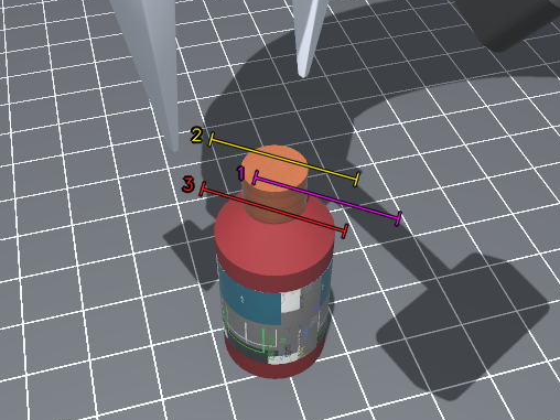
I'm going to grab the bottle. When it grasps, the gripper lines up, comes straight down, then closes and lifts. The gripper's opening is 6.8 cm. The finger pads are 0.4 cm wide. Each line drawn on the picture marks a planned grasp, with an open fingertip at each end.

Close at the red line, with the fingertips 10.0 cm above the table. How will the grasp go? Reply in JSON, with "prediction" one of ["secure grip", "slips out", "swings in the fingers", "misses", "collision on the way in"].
{"prediction": "secure grip"}
